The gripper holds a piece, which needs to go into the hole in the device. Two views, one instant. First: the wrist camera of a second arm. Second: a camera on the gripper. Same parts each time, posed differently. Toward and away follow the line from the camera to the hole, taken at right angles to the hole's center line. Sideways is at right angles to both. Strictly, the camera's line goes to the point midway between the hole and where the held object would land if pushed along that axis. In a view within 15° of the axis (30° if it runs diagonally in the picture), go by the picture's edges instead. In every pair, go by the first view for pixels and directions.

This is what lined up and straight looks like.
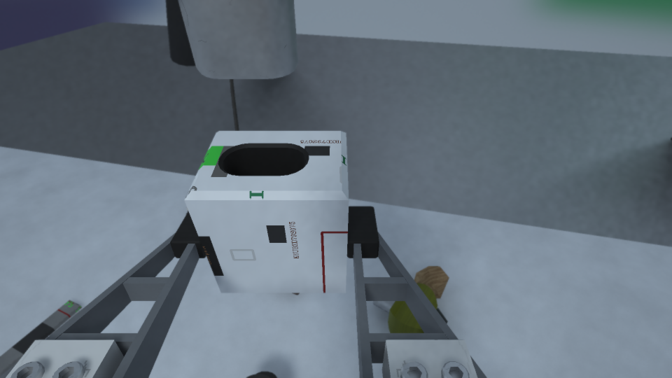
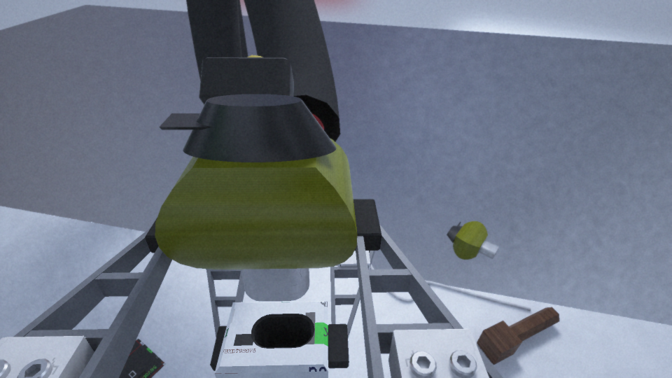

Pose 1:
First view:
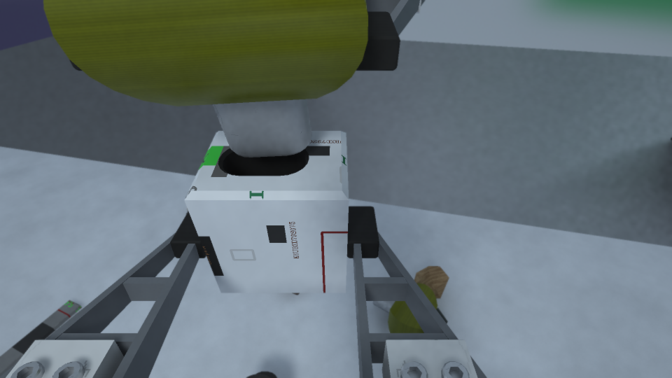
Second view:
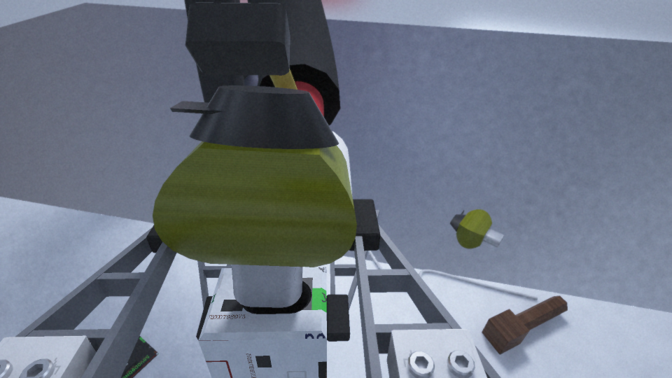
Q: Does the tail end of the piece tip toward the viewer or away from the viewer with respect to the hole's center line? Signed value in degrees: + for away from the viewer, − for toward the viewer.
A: -7

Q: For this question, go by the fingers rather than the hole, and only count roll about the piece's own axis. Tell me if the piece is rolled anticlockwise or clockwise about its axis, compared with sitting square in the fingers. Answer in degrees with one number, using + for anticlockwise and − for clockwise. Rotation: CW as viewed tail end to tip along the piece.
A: 0

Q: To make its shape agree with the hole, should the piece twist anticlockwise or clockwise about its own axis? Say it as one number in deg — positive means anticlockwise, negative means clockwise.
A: 0

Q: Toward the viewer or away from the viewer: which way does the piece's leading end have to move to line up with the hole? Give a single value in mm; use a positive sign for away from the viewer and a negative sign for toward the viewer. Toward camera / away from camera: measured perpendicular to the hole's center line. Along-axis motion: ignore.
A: -2
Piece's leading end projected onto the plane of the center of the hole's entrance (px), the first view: [273, 153]

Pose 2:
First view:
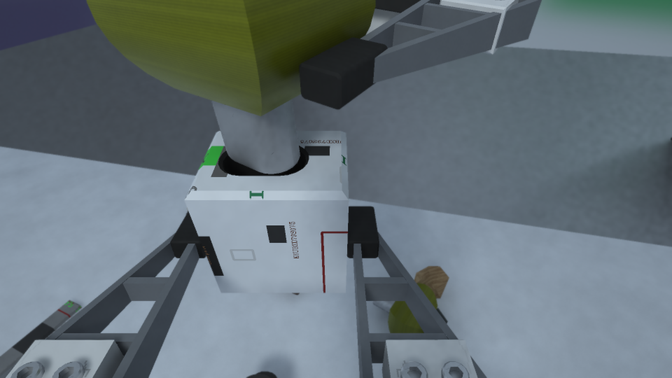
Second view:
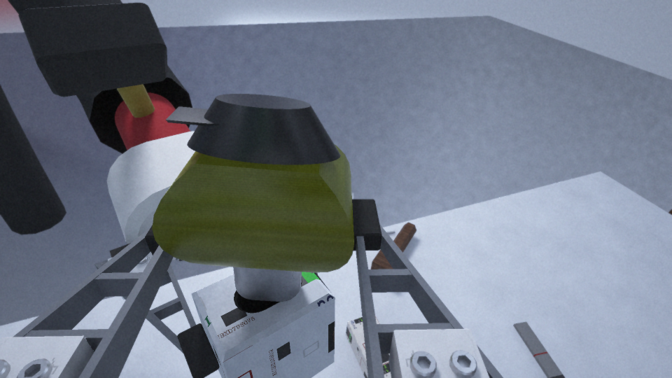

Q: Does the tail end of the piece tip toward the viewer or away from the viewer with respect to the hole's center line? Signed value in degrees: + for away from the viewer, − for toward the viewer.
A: 4

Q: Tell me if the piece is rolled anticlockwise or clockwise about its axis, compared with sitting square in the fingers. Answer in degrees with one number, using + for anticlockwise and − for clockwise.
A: -2

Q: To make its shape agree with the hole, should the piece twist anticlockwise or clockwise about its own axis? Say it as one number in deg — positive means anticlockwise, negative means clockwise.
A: 36

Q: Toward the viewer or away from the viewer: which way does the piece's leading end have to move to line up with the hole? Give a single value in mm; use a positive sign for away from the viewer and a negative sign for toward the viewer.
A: 0
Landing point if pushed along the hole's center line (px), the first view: [264, 158]

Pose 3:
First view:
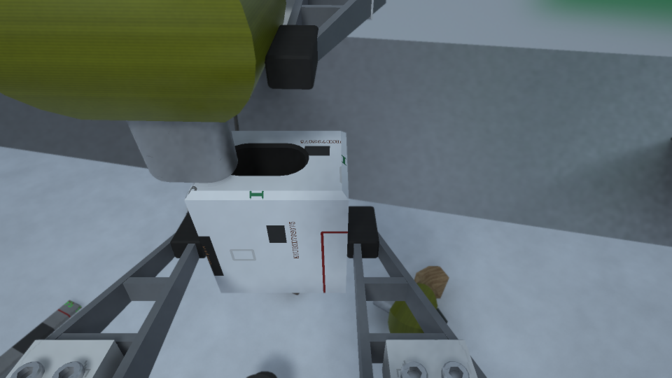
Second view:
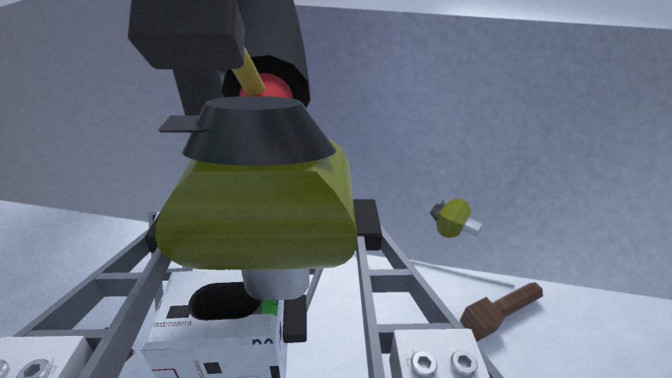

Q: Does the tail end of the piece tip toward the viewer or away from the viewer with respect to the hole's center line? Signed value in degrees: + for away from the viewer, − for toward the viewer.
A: 0

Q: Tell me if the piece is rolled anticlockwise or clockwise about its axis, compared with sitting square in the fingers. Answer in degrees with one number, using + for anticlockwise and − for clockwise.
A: 0

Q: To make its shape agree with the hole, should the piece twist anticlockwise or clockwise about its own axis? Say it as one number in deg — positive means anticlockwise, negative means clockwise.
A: 2
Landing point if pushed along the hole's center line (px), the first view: [196, 169]
